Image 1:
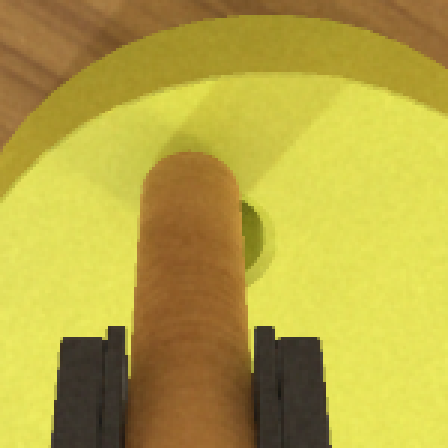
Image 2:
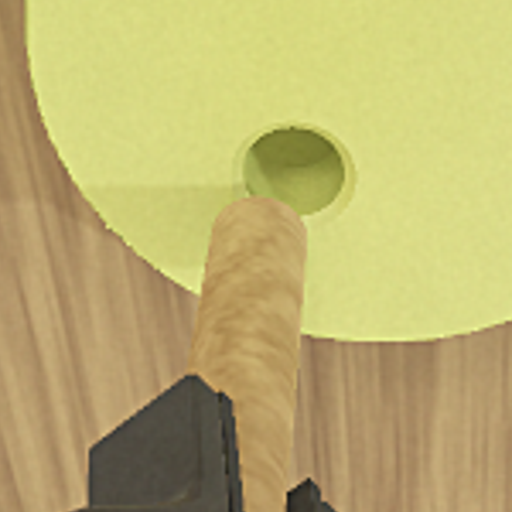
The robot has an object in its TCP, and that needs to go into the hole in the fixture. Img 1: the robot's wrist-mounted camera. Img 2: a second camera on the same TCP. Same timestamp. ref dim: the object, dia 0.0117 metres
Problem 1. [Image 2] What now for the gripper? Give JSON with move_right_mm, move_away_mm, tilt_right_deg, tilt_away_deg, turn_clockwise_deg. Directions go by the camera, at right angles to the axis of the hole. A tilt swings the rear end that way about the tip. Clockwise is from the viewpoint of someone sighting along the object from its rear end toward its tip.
{"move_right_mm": 3.6, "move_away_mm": -7.3, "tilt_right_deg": 2, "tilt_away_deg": -2, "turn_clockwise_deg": 0}
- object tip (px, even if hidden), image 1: (190, 193)
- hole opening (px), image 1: (214, 243)
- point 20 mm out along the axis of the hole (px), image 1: (219, 332)
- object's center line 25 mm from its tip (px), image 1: (190, 295)
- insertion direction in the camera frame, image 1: [-0.01, -0.54, 0.84]
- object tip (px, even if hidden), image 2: (260, 233)
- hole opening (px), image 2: (293, 177)
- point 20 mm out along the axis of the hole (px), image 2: (290, 263)
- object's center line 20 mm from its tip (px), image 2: (247, 329)
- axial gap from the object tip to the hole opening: 1.4 mm
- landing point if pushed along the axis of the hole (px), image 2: (260, 227)
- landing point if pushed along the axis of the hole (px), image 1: (190, 188)
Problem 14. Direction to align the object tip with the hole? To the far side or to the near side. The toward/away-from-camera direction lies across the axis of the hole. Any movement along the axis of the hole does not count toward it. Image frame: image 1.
far side
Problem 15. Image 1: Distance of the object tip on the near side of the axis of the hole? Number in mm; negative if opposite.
+7.7
